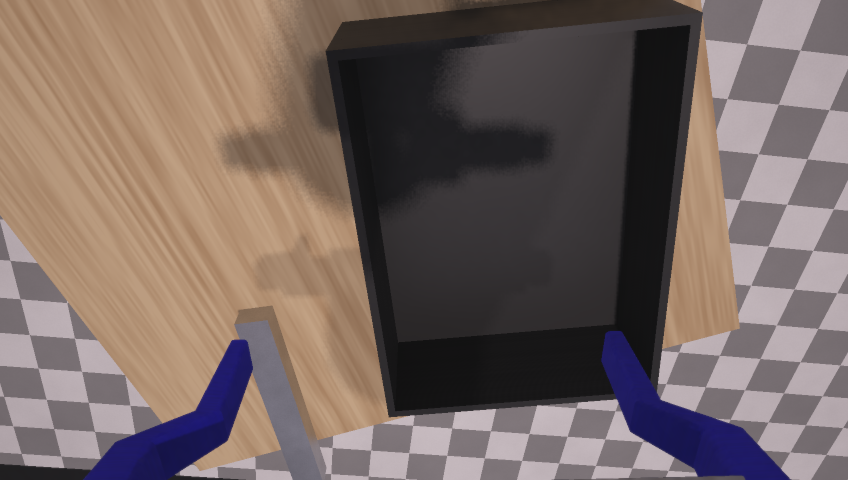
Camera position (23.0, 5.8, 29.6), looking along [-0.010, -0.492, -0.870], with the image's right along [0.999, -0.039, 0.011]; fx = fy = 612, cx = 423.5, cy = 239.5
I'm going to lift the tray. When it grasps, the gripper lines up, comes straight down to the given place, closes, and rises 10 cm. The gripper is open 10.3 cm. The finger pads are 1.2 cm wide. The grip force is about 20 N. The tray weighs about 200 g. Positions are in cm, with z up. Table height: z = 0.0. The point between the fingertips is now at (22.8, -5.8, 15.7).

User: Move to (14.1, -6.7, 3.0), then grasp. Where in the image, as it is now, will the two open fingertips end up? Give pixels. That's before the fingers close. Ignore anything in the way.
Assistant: (135, 202) and (349, 198)

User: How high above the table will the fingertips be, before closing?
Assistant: 3.0 cm

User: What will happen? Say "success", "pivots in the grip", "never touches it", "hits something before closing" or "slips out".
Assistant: hits something before closing

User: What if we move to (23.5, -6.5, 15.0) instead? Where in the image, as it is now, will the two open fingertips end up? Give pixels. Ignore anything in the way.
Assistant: (283, 357) and (618, 350)

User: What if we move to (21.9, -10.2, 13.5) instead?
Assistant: (261, 411) and (549, 405)

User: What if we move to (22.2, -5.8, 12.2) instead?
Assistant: (255, 290) and (557, 283)

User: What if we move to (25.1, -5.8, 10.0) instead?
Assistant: (346, 253) and (623, 247)
